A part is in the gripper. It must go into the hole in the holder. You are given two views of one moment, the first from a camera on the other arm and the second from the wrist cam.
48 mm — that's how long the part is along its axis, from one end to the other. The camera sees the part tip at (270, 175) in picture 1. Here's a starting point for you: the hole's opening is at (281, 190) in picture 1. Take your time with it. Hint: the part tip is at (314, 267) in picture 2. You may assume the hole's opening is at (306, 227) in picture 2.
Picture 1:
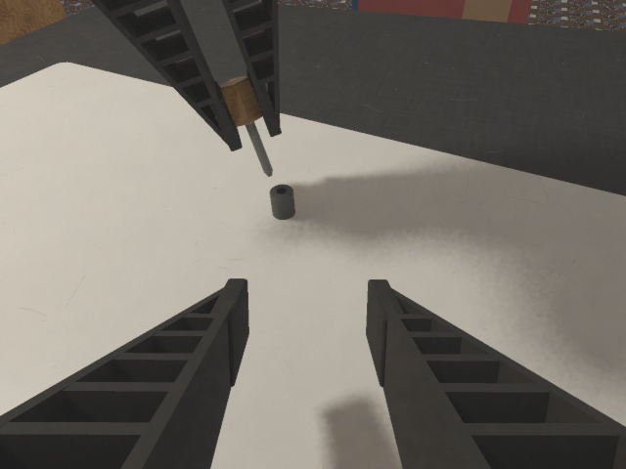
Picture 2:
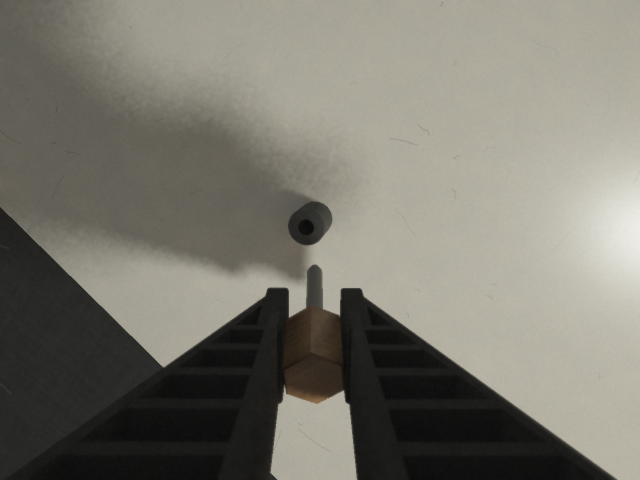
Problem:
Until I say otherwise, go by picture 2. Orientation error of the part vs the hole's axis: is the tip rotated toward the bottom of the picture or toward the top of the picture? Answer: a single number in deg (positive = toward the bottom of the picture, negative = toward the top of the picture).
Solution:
-13
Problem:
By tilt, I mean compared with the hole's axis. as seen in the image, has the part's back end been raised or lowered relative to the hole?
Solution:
it's been lowered.
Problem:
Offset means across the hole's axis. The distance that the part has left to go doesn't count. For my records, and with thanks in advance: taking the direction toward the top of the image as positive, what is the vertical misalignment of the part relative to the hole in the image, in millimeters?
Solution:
-13 mm
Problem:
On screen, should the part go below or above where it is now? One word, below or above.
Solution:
above
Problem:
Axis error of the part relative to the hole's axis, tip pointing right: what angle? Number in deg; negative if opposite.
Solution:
-12
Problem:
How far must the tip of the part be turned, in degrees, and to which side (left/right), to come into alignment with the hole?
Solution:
12 degrees, right
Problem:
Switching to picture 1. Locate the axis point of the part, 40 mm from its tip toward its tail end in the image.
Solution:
(240, 99)
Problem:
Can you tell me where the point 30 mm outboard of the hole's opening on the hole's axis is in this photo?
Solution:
(275, 137)
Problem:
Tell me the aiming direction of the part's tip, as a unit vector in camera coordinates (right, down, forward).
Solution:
[0.29, 0.80, 0.52]
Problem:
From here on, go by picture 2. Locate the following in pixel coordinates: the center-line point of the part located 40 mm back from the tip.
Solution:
(314, 354)
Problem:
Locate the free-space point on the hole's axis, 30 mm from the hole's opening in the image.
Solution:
(278, 253)
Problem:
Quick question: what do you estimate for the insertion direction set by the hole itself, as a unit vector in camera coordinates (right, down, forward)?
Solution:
[0.20, -0.25, 0.95]
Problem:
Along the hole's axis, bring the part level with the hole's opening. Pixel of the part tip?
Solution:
(315, 266)
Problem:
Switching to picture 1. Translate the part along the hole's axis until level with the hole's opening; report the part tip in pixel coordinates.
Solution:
(270, 177)
